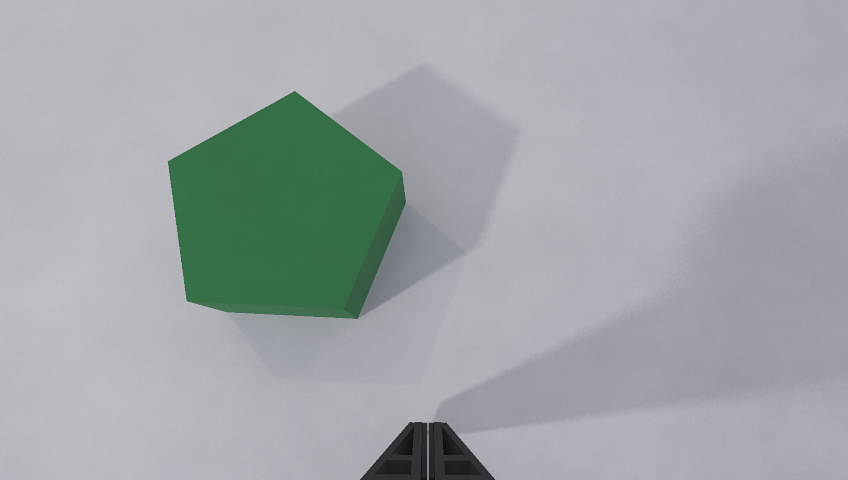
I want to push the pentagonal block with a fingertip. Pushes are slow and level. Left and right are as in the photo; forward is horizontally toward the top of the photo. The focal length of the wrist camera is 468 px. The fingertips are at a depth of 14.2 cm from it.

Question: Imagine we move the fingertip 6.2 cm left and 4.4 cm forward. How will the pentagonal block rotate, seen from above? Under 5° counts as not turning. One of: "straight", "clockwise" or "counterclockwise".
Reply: clockwise

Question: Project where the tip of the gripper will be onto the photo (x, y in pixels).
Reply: (240, 289)

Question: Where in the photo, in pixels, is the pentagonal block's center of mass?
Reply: (291, 216)
